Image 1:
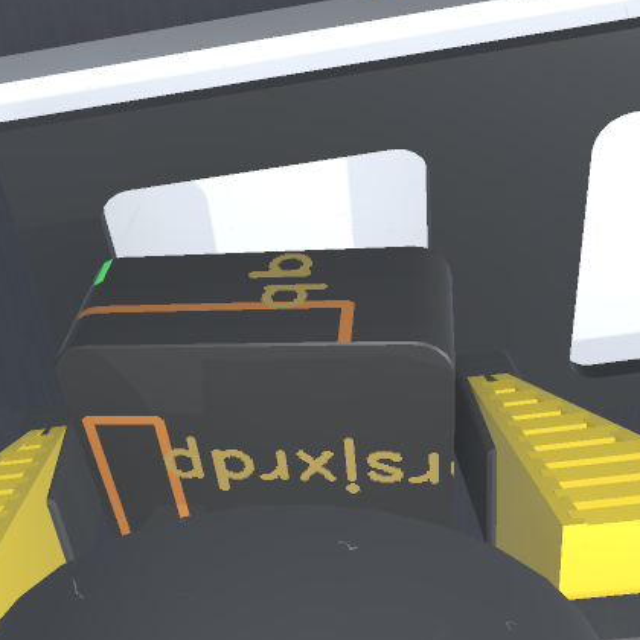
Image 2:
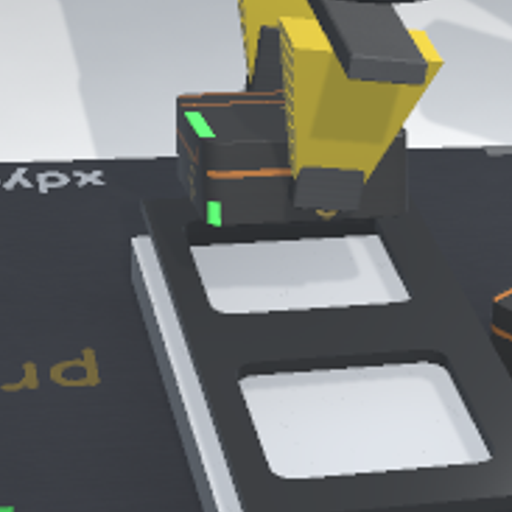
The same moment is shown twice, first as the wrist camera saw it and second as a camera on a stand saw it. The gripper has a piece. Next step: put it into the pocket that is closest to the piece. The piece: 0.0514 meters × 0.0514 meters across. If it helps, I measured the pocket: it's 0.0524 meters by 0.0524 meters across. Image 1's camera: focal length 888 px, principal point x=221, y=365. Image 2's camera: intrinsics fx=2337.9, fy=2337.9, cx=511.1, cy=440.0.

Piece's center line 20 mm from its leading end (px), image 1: x=265, y=482
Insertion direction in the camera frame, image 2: [-0.07, 0.85, 0.52]

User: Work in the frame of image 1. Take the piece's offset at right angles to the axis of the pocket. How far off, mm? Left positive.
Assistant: 1 mm

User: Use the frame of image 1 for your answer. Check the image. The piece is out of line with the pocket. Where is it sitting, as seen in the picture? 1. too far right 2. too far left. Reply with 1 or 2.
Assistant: 2
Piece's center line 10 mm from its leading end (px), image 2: x=289, y=155
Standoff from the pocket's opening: 19 mm
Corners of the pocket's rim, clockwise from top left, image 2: x=180, y=220, x=371, y=209, x=418, y=300, x=214, y=315
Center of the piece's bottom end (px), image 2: x=289, y=193
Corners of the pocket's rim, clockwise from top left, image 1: x=93, y=195, x=429, y=143, x=434, y=398, x=162, y=432

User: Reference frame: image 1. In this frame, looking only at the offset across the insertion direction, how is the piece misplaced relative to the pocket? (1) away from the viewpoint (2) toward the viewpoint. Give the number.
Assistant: 1

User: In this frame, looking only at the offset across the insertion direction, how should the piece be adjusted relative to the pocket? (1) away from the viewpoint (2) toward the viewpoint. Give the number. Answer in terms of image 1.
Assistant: 2
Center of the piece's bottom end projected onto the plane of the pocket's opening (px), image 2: x=287, y=258
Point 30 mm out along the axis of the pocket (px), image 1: x=290, y=425
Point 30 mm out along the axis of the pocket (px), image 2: x=299, y=154

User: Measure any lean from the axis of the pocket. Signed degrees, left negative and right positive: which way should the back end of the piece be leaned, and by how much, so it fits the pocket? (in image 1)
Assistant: +10°
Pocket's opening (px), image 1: x=279, y=306
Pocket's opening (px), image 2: x=296, y=259
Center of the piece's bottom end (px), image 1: x=282, y=387

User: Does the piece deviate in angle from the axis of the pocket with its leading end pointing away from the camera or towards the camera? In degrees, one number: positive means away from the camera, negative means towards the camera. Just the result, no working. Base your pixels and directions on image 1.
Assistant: 0
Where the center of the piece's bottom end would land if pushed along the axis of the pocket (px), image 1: x=276, y=317

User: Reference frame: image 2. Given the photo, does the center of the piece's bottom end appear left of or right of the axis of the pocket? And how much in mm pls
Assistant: Left, 2 mm

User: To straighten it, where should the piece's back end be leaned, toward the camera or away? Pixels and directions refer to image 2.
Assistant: It should be leaned toward the camera.

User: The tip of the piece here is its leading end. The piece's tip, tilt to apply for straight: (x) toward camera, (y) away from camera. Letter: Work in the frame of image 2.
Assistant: y
